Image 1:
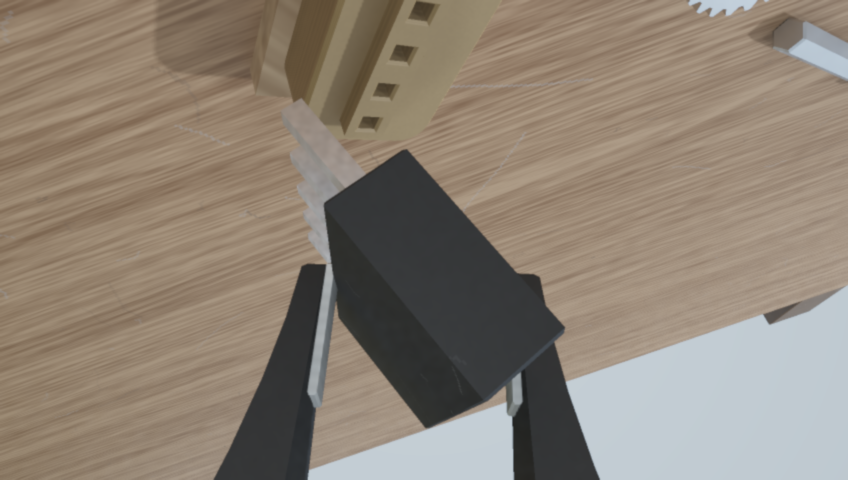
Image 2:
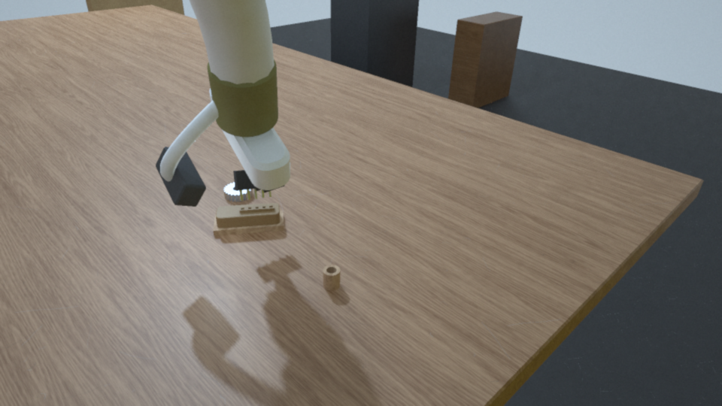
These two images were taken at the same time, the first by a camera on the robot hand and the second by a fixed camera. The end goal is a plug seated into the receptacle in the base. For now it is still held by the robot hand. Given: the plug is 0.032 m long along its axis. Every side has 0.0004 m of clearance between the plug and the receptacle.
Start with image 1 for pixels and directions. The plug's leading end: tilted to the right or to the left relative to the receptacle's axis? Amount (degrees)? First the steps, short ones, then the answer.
Leading end at (305, 184)
30 mm back along its center line: (465, 378)
If it were straight, that would be at (366, 428)
The difference has a component of 106.4 px to the right
At about 9.47 px/mm, that's 106.4 / 9.47 = 11.2 mm
Its rear end leans asin(11.2 / 30) = 22° that way, so its leading end points to the left
Final answer: 22° left

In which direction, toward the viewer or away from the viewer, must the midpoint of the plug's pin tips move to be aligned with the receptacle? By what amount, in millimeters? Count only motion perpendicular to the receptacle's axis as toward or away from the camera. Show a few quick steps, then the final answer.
Image 1: leading end at (305, 184), receptacle at (402, 55)
Image 2: leading end at (256, 198), receptacle at (257, 207)
Let g be the gap along the axis, d the offset away from image 1's camera, and s the offset to the right in image 1
s ≈ -17.8 mm
In image 1 it looks 9.7 mm out along the axis: 0.74 g + 0.67 d + 0.09 s = 9.7
In image 2 it looks -0.1 mm across the axis (right is positive): 0.89 d - 0.45 s = -0.1
Solving: g = 23.5 mm, d = -9.1 mm
Final answer: 9.1 mm away

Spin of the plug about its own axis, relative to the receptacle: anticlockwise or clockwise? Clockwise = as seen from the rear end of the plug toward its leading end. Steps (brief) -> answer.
Across its leading end, its midline runs from (297, 189) to (313, 178)
Matched to the receptacle, that would run from (297, 187) to (313, 180)
So it's rolled about 22° anticlockwise
Final answer: Anticlockwise

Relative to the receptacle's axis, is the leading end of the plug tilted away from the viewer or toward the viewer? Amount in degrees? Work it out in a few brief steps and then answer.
If it were straight, the plug would be seen about 56° from end-on
It's seen about 67° from end-on
Its rear end leans 67 - 56 = 11° away from the viewer, so its leading end points toward the viewer
Final answer: 11° toward

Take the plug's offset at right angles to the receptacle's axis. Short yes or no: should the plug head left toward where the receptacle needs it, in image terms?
No

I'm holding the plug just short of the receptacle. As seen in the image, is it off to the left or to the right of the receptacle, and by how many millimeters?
To the left, 17.8 mm
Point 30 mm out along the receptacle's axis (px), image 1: (464, 219)
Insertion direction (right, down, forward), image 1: [-0.29, -0.86, 0.43]
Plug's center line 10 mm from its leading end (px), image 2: (255, 189)
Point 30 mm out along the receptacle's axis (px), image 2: (254, 184)
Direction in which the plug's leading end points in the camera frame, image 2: [0.07, 0.99, 0.12]
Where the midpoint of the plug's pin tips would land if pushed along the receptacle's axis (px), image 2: (257, 216)
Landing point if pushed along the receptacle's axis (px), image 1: (271, 47)
